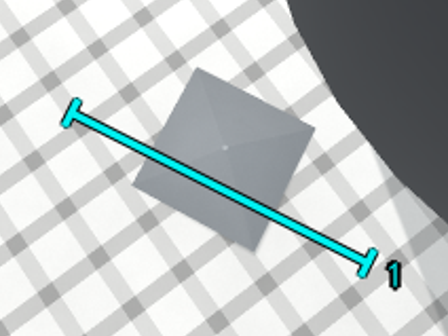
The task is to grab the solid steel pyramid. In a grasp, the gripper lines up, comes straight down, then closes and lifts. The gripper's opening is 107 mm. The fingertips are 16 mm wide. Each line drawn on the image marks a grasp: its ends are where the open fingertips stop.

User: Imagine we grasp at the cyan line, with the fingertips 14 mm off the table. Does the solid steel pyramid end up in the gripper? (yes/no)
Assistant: no
